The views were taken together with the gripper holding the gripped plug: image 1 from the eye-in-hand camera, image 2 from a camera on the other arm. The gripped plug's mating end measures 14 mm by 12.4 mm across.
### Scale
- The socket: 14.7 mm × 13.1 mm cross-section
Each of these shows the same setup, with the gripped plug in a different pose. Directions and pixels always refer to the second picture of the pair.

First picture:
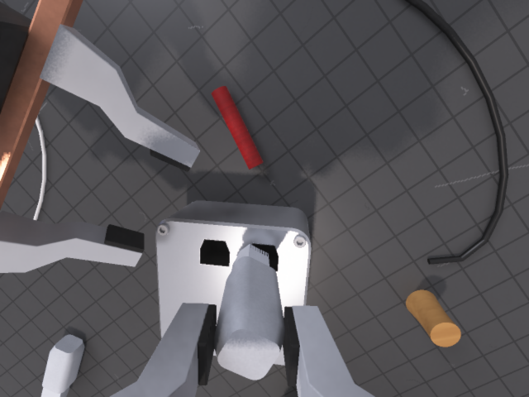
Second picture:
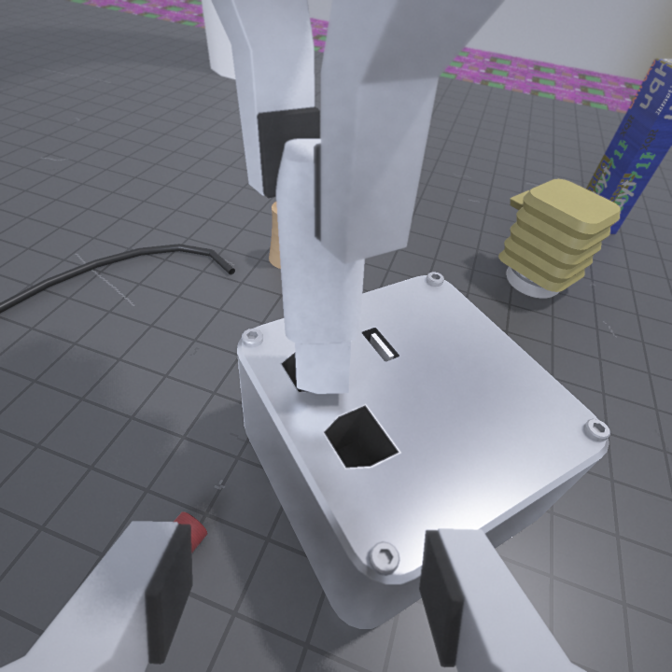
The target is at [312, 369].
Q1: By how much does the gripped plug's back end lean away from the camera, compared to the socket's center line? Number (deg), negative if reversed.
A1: 7
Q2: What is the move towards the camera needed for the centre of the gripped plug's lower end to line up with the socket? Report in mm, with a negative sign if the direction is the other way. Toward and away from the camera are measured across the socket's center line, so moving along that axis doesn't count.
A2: -4
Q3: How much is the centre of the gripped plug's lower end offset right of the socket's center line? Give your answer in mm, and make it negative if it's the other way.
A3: 3
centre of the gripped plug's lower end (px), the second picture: [321, 374]

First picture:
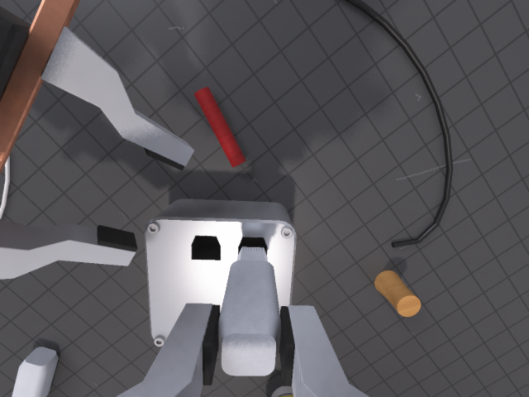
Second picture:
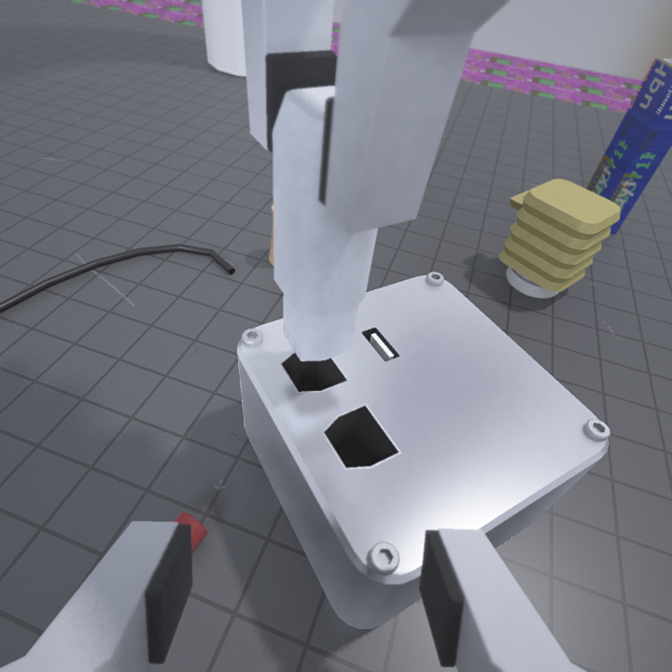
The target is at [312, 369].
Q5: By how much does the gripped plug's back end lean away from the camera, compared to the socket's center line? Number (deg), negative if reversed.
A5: 0
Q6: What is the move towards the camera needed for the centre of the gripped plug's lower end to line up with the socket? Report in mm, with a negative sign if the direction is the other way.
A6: 0
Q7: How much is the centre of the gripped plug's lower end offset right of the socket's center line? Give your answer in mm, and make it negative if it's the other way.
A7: 0
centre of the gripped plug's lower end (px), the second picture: [314, 340]

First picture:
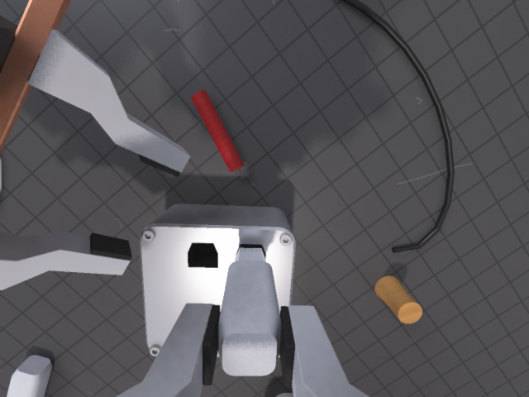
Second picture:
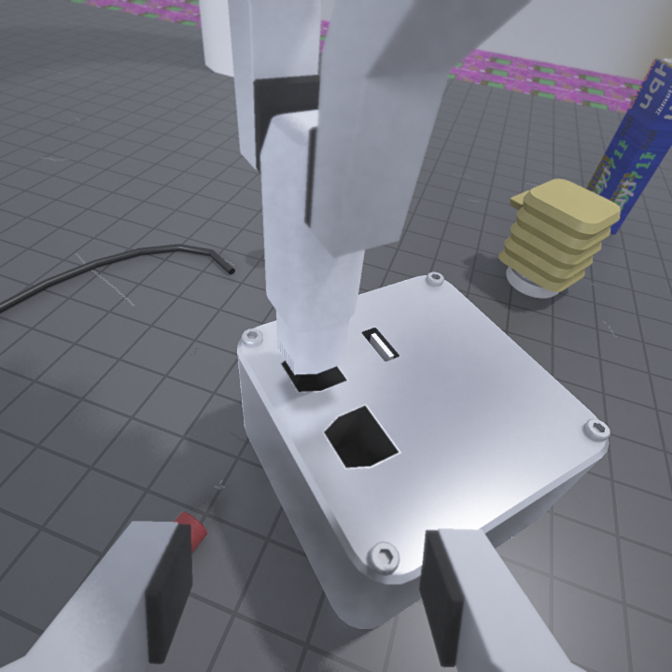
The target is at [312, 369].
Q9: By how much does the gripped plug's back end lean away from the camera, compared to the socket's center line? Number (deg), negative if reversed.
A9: 1
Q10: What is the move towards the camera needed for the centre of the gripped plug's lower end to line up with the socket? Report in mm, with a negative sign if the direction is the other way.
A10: -1
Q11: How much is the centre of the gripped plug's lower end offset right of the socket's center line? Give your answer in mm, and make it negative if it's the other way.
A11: -1
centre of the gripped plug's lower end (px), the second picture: [308, 353]

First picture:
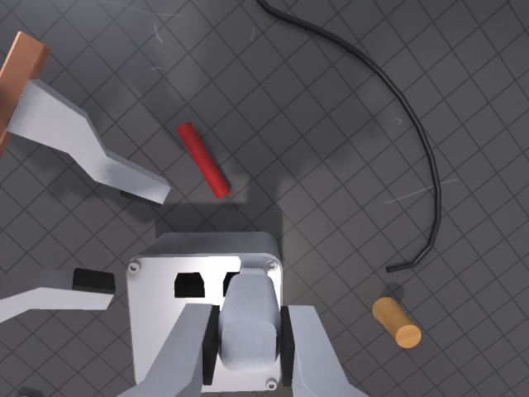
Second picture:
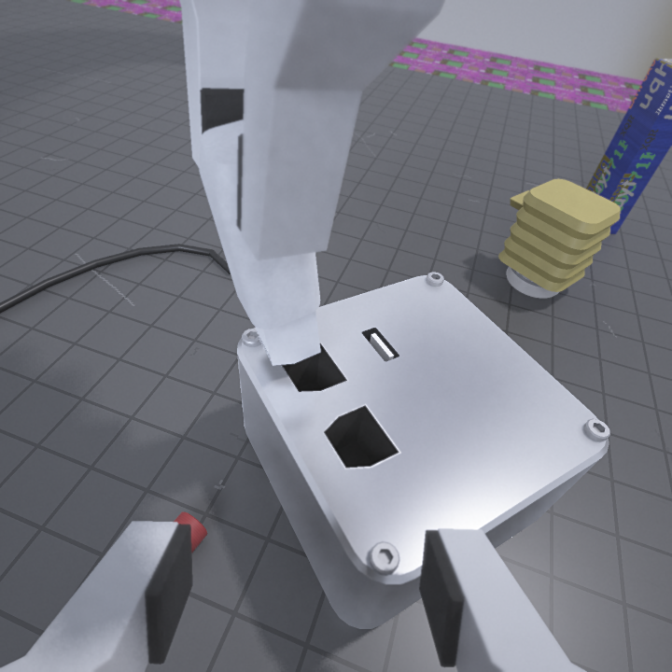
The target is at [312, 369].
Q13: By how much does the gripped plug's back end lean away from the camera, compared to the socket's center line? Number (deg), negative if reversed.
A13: -4
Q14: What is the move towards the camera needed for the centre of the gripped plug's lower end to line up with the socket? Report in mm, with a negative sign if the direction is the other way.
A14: 4
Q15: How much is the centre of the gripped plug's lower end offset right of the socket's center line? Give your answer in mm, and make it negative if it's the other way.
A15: -7
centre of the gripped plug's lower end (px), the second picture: [287, 343]

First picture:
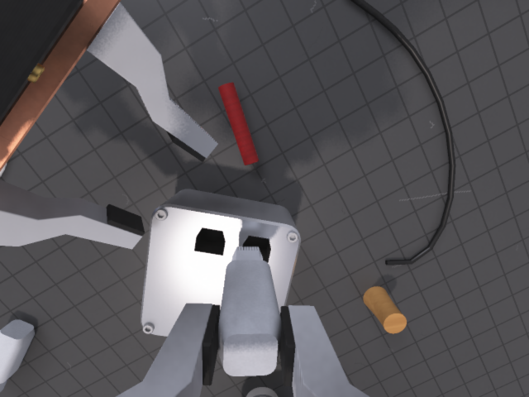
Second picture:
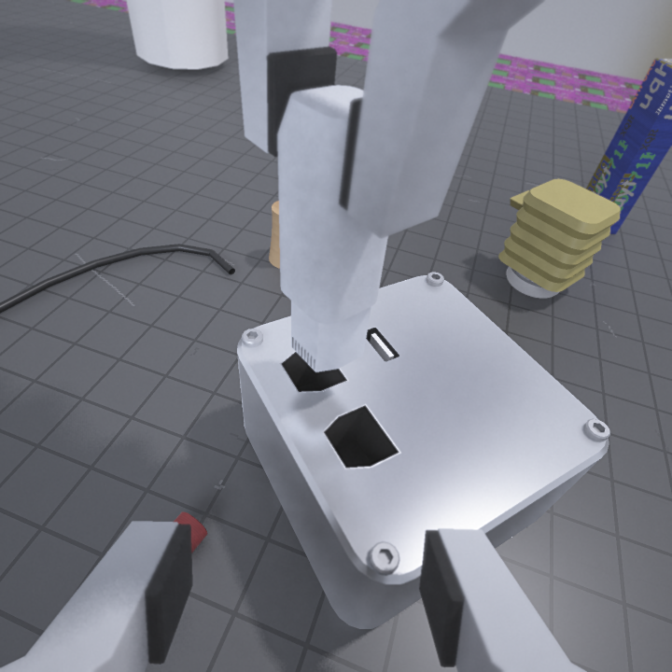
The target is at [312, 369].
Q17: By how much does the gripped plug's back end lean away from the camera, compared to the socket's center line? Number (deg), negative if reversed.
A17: 2
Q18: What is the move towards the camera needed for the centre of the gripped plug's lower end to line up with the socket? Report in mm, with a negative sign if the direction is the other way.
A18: -4
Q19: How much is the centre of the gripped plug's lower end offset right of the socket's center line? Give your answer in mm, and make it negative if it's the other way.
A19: 3
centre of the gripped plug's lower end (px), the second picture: [324, 349]
